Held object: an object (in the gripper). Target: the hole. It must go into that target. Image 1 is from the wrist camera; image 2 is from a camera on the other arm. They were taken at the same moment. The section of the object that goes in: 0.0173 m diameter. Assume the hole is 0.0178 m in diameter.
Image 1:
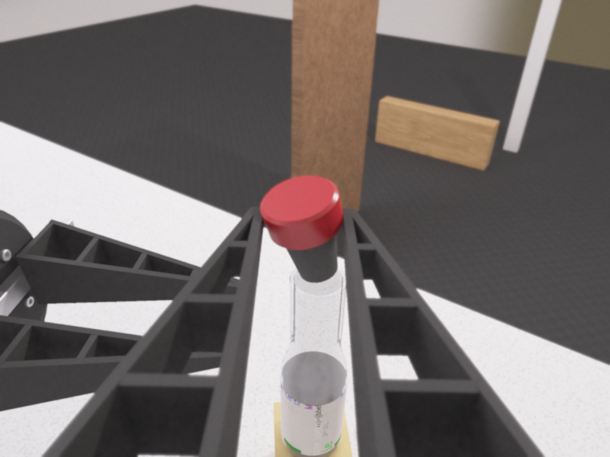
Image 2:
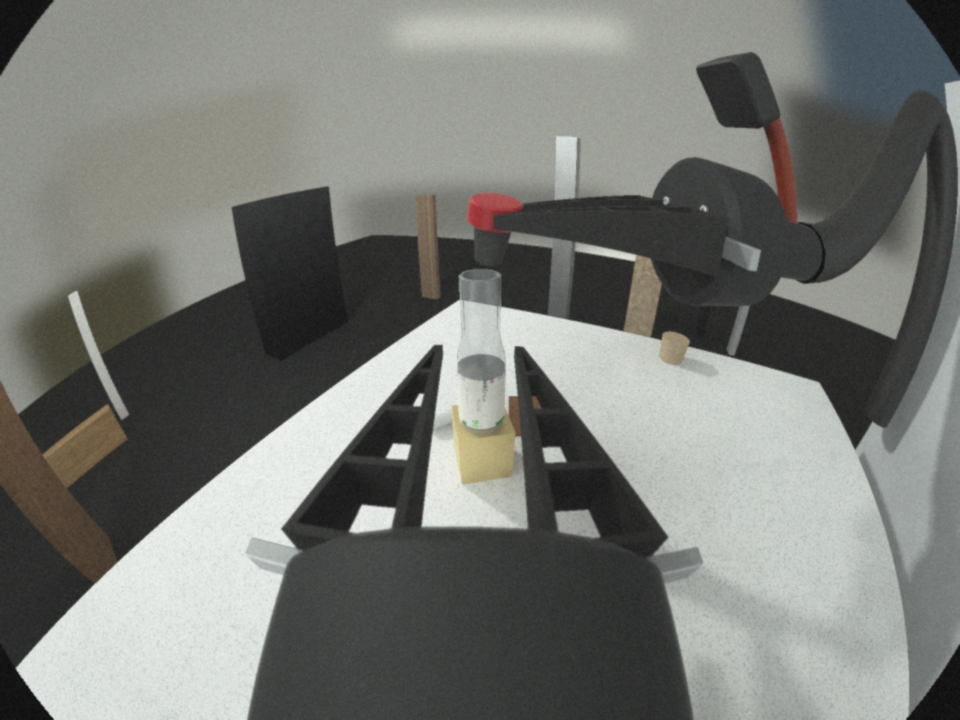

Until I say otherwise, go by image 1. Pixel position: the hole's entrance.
[318, 278]
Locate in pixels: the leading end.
[318, 268]
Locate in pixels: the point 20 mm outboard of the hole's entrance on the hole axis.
[320, 232]
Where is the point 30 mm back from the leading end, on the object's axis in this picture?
[298, 198]
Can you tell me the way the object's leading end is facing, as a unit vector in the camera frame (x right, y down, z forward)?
[0.22, 0.75, 0.62]
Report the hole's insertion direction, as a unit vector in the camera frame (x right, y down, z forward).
[-0.02, 0.83, 0.56]
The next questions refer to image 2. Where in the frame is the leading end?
[488, 259]
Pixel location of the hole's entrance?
[480, 274]
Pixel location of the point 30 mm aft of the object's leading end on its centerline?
[496, 201]
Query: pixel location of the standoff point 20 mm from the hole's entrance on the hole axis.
[479, 235]
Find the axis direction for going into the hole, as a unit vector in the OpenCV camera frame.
[0.01, 0.86, 0.51]
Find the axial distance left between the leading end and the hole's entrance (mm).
7.9 mm
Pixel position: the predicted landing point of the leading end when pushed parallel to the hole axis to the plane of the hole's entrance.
[488, 274]
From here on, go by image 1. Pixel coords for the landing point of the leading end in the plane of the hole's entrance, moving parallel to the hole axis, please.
[317, 286]
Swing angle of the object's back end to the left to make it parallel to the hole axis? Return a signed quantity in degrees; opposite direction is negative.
-13.5
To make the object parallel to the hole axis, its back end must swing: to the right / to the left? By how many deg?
Right, 13.5°
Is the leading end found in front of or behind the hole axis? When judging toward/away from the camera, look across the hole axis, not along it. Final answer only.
In front
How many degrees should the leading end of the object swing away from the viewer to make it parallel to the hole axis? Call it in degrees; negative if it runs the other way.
-6.2
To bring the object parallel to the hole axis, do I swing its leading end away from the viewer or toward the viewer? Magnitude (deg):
Toward, 6.2°
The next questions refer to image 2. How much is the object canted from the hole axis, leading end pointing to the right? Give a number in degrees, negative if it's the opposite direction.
-6.9
